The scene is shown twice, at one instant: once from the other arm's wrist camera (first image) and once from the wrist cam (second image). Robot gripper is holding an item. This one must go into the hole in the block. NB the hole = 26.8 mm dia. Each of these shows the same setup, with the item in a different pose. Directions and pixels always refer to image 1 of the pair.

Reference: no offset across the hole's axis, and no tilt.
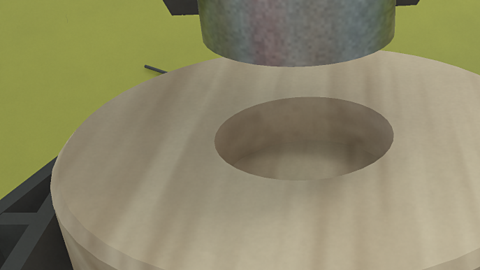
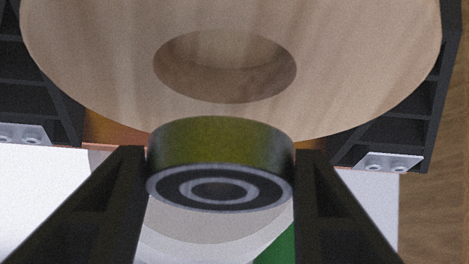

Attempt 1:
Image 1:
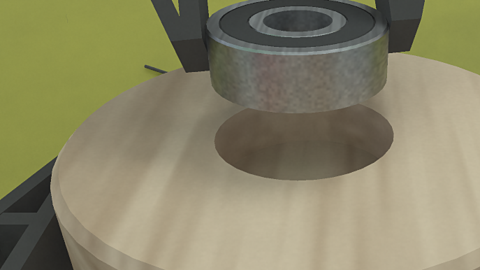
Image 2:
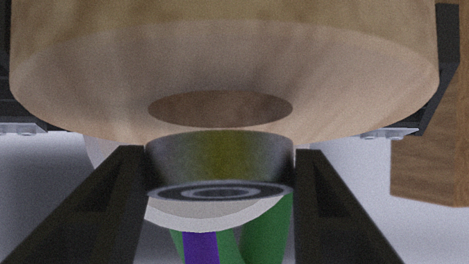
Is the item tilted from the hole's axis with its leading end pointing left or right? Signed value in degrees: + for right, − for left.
-1
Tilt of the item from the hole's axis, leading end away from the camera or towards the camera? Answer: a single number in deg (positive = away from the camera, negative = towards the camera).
0
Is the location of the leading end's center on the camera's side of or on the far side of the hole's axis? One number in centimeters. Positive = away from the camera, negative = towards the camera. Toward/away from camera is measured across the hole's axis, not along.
0.42

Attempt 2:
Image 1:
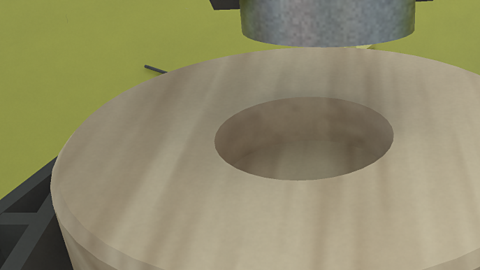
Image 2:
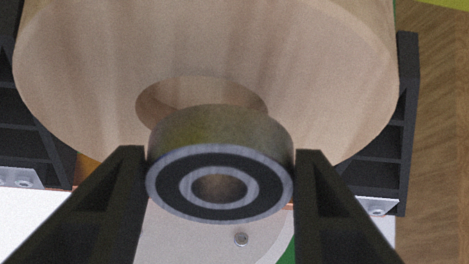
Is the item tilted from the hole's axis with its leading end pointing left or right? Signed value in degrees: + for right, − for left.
0
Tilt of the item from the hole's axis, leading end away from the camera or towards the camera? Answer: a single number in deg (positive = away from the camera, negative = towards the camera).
-8
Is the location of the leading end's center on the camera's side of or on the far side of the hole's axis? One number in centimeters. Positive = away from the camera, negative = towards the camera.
0.93

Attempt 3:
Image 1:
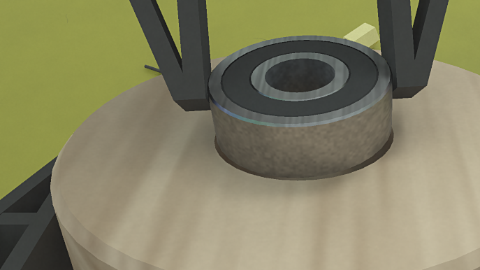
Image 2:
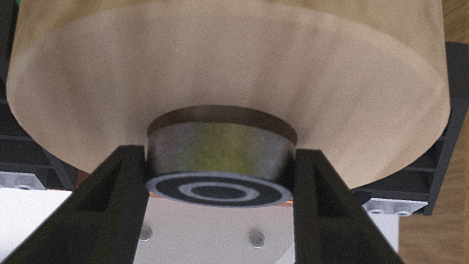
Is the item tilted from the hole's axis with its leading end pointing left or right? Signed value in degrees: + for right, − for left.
2
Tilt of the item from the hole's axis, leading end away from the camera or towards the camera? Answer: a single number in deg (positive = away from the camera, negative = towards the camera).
6
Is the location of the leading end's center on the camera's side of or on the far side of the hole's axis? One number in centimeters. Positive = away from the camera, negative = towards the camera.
0.00
